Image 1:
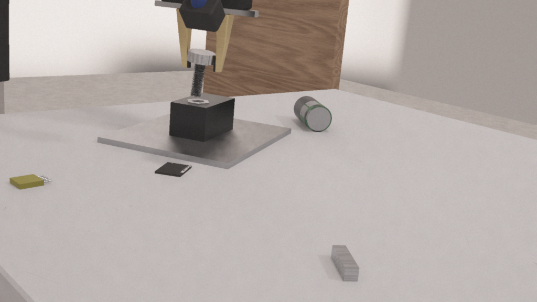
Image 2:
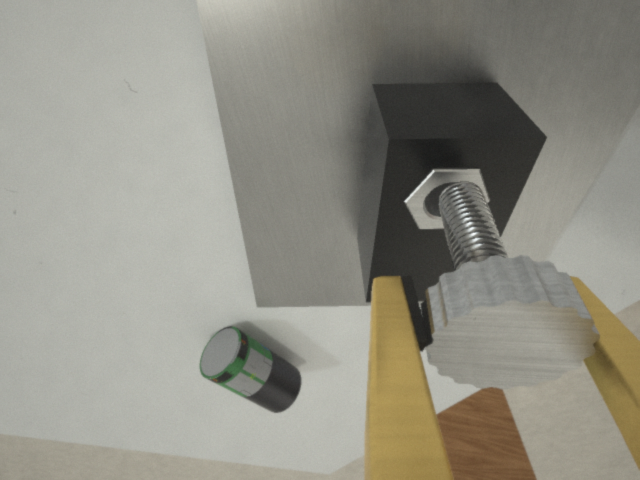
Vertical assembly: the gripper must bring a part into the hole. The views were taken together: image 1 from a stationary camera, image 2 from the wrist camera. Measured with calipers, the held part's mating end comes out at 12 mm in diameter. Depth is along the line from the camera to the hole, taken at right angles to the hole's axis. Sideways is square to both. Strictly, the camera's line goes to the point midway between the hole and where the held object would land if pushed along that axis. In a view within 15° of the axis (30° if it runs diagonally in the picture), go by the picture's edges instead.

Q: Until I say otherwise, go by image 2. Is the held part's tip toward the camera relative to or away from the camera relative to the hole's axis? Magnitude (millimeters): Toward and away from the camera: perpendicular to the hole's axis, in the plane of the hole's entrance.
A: toward, 5.1 mm

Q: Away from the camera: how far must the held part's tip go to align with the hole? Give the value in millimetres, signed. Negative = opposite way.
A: 5.1

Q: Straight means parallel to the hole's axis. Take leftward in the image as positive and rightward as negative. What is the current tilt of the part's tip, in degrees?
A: -5°

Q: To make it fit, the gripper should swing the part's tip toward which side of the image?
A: Left

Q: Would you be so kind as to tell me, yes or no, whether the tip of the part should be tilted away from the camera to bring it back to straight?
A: No

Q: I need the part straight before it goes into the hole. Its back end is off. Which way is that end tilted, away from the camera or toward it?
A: Toward the camera.
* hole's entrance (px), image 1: (198,100)
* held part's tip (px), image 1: (195,95)
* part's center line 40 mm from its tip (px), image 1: (200,59)
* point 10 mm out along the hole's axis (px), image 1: (198,91)
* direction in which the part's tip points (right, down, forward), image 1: [-0.18, 0.92, 0.34]
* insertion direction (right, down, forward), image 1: [-0.09, 0.96, 0.27]
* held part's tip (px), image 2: (460,198)
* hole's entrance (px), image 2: (447,201)
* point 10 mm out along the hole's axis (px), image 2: (457,224)
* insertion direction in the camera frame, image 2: [-0.02, -0.70, 0.72]
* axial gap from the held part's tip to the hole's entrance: 6.2 mm
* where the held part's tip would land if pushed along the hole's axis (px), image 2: (453,185)
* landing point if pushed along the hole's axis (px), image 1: (195,101)

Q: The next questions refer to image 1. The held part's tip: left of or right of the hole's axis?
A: left

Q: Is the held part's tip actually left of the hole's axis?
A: yes
